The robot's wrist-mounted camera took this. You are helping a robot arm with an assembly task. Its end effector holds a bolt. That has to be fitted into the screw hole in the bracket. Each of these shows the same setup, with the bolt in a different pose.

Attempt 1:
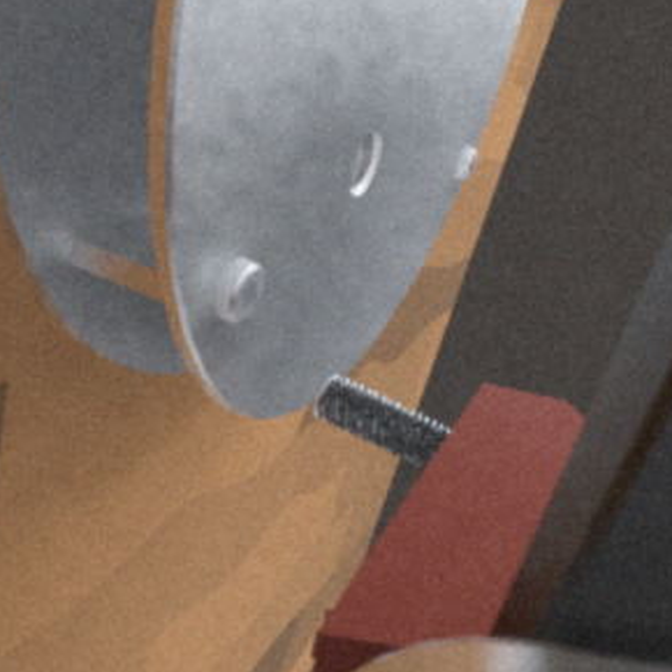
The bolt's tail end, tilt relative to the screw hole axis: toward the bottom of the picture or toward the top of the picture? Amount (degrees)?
down, 3°

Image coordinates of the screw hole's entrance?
[366, 163]

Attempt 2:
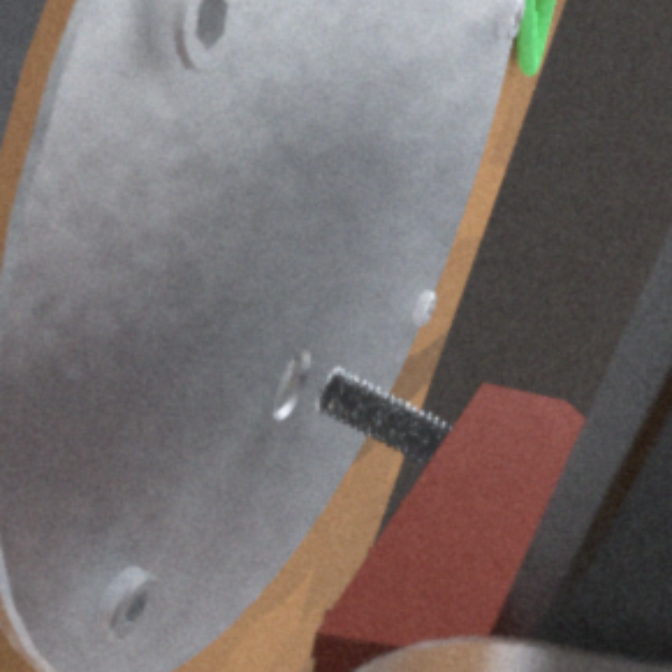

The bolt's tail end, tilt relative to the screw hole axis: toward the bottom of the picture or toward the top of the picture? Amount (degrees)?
down, 5°

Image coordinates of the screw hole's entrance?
[292, 385]

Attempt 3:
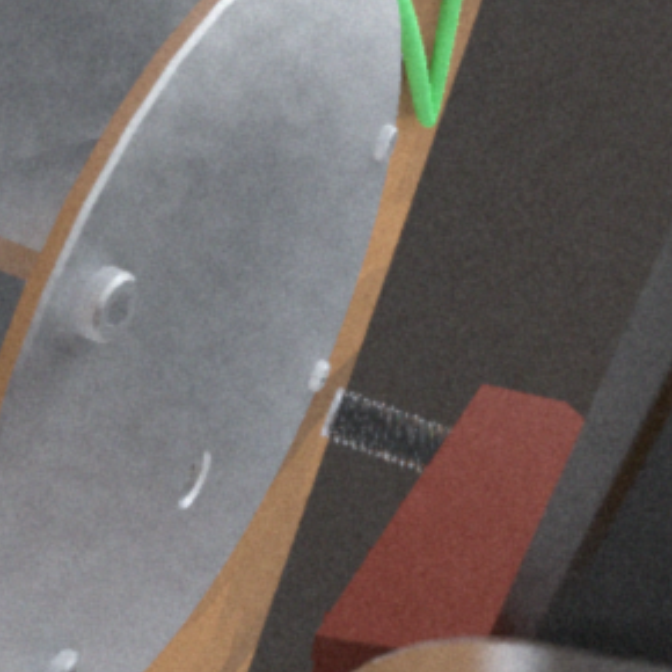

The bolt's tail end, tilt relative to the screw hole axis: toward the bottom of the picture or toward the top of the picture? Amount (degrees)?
up, 3°

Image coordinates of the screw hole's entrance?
[195, 480]

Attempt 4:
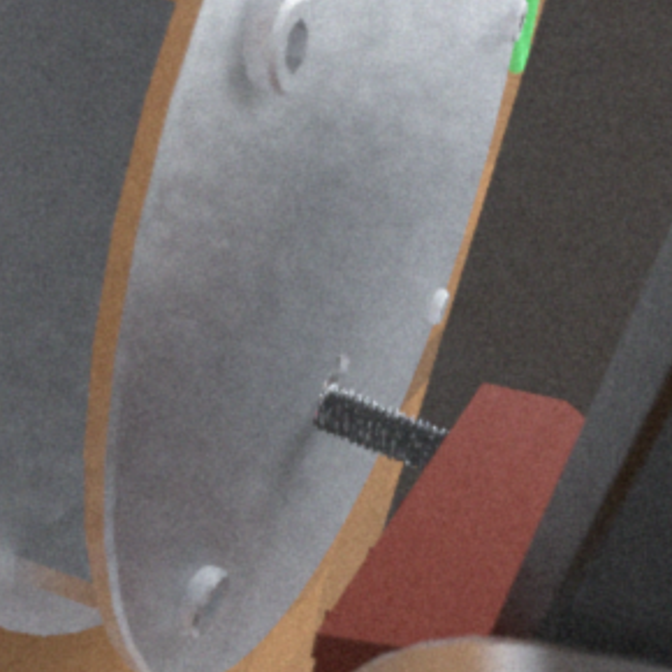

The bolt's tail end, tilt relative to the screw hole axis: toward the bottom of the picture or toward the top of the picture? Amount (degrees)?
down, 3°

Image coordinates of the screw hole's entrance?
[333, 386]

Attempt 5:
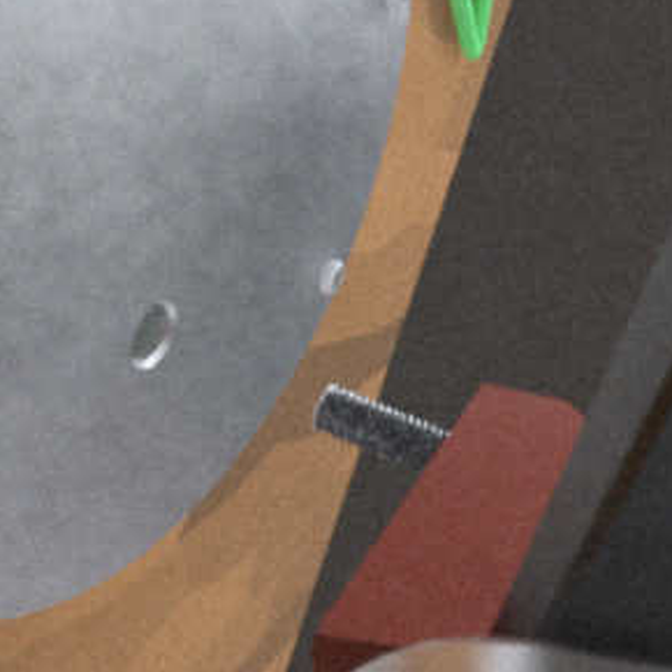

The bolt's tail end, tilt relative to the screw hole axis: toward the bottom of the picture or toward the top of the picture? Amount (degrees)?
0°

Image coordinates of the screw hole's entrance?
[154, 335]

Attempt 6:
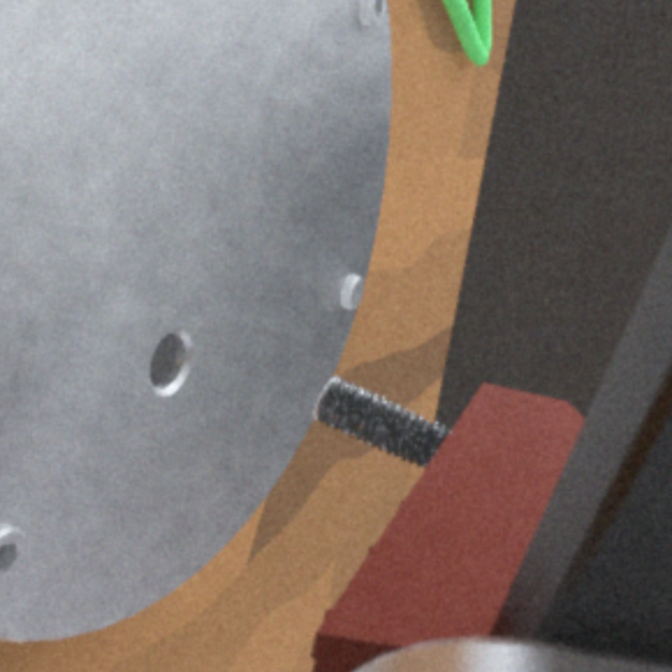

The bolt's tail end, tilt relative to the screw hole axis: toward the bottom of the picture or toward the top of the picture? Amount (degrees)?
down, 9°

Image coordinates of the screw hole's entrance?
[171, 362]

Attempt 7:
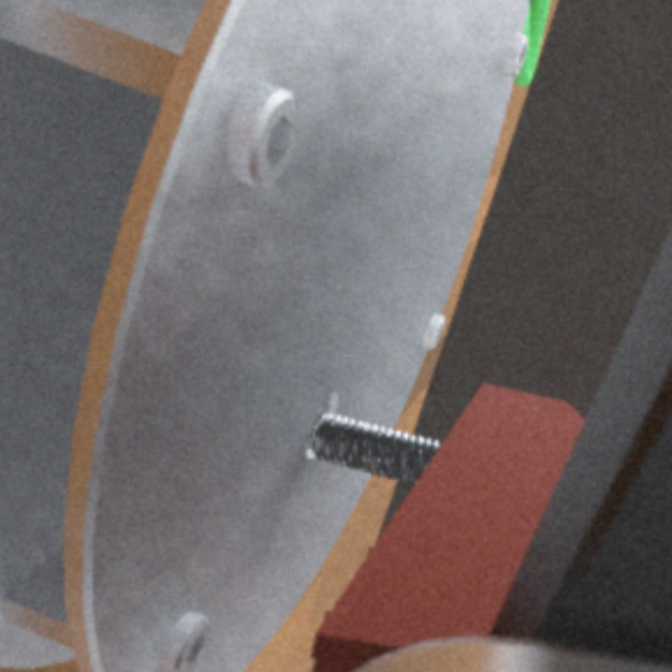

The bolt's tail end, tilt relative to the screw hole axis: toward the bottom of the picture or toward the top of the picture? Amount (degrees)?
up, 6°

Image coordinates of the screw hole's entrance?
[322, 425]

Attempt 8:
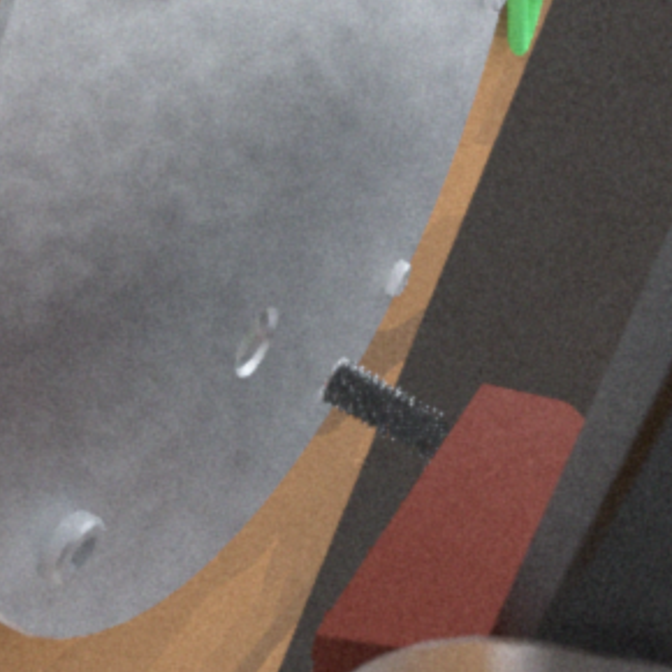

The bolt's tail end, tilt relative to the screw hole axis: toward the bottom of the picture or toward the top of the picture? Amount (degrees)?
down, 5°

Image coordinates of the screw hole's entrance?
[256, 342]
